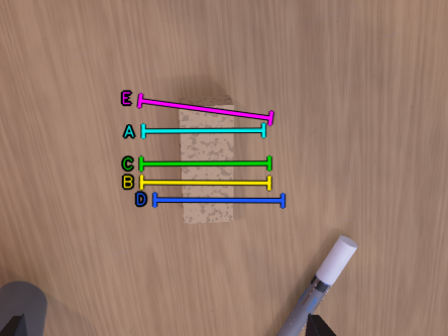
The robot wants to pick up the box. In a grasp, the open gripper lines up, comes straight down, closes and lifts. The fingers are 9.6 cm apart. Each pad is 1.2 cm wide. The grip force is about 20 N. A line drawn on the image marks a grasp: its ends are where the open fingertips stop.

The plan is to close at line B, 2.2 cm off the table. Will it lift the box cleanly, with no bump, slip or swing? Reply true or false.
true
